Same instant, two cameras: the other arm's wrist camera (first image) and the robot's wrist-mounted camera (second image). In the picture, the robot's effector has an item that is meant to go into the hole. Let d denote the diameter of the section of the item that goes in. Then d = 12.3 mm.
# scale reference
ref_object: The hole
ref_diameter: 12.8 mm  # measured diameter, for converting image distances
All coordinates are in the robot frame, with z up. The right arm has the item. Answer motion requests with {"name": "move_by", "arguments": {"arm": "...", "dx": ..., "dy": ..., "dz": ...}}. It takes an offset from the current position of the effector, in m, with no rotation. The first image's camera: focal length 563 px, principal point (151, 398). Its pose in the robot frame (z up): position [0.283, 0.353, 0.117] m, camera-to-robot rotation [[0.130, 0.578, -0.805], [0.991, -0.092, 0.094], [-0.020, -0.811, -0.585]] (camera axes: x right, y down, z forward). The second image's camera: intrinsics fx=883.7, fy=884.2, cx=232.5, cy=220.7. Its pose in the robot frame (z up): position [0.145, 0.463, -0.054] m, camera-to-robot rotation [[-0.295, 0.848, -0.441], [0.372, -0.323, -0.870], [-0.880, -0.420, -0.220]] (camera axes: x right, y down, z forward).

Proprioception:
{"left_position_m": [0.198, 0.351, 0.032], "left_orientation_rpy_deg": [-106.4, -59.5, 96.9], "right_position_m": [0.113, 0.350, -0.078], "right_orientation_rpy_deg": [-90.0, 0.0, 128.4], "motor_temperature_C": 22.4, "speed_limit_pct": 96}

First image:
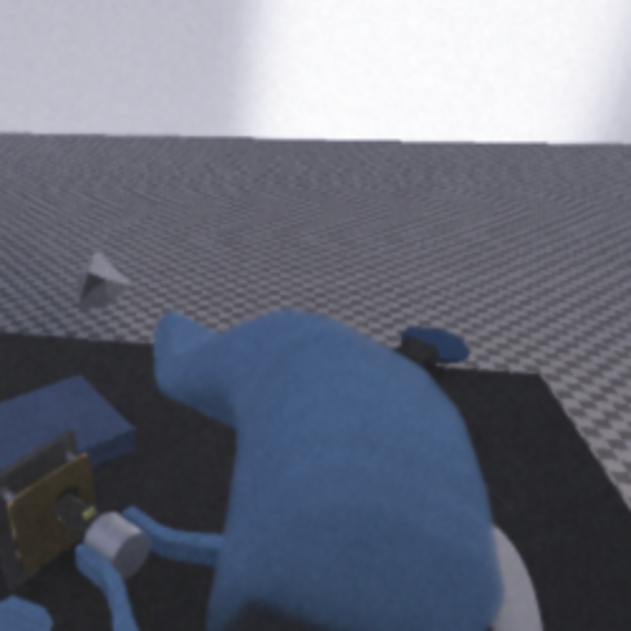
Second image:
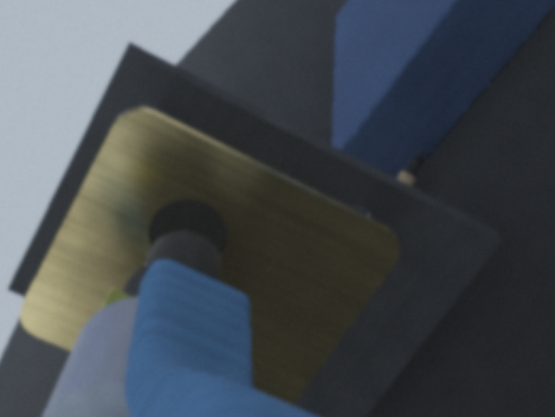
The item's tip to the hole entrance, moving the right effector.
{"name": "move_by", "arguments": {"arm": "right", "dx": -0.004, "dy": 0.002, "dz": 0.002}}

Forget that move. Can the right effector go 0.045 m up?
{"name": "move_by", "arguments": {"arm": "right", "dx": 0.000, "dy": 0.000, "dz": 0.045}}
